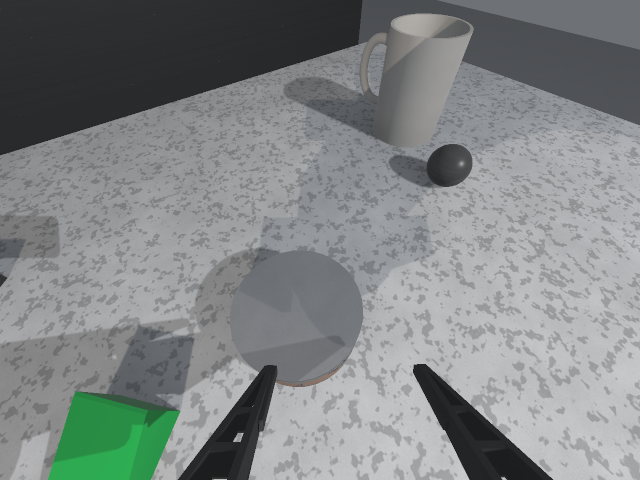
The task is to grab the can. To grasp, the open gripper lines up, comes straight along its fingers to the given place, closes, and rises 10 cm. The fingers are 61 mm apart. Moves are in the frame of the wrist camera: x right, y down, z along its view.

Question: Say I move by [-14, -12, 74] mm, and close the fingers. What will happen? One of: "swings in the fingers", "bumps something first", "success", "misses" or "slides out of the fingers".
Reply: bumps something first

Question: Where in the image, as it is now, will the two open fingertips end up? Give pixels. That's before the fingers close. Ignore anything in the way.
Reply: [275, 302] and [357, 301]

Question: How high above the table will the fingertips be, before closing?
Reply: 11 mm
